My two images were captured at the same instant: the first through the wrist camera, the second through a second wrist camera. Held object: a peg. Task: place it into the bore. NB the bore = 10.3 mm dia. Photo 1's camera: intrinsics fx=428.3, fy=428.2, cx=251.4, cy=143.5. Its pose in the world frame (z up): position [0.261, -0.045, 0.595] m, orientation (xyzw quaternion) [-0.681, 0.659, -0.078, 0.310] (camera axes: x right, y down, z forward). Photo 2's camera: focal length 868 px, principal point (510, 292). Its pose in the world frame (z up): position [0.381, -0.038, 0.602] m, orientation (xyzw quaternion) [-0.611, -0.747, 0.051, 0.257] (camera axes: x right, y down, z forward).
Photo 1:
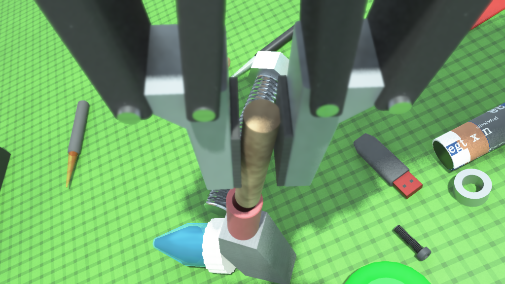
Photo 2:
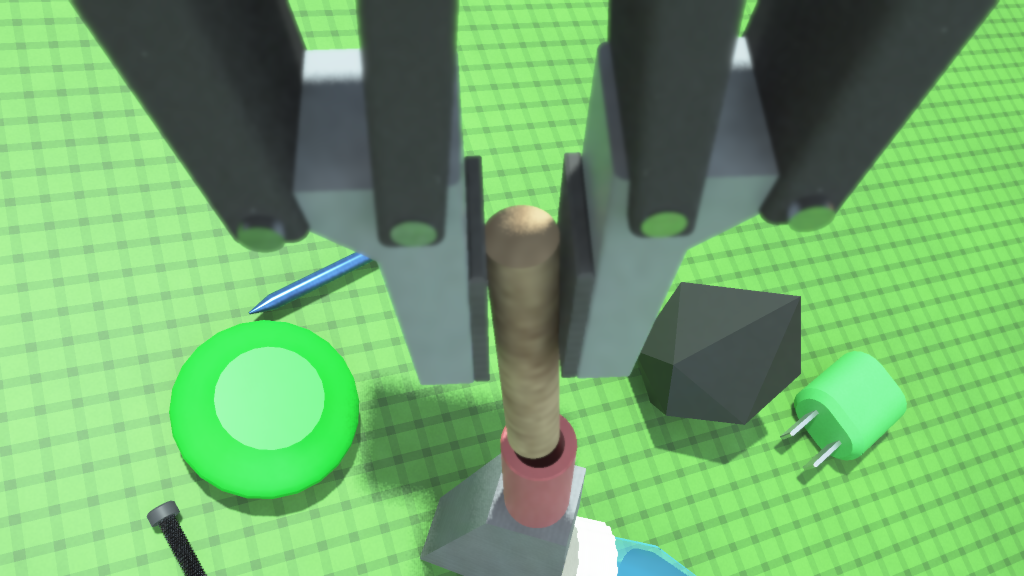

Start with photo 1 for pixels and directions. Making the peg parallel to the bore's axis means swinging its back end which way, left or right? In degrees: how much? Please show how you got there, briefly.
Tip at (247, 195)
50 mm back along its center line: (257, 139)
If it were straight, that would be at (252, 134)
The difference has a component of 6.0 px right
At about 3.44 px/mm, that's 6.0 / 3.44 = 1.7 mm
Its back end leans asin(1.7 / 50) = 2° that way, so its tip points left
Answer: Left, 2°
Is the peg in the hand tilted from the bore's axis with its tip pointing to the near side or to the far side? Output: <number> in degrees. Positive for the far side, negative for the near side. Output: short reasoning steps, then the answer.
Tip at (247, 195)
50 mm back along its center line: (257, 139)
If it were straight, that would be at (252, 134)
The difference has a component of 4.5 px to the near side
At about 3.02 px/mm, that's 4.5 / 3.02 = 1.5 mm
Its back end leans asin(1.5 / 50) = 2° that way, so its tip points to the far side
Answer: 2
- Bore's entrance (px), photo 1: (244, 200)
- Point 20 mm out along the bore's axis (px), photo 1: (245, 181)
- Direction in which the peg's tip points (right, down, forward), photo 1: [-0.07, 0.43, 0.90]
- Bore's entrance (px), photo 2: (538, 443)
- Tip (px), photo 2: (533, 433)
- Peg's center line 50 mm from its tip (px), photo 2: (524, 294)
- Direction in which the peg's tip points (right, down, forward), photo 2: [0.05, 0.53, 0.85]
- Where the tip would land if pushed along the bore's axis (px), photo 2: (533, 443)
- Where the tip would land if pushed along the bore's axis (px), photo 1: (247, 200)
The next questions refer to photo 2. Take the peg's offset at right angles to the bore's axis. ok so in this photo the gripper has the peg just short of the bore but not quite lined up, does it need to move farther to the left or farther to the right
farther to the right
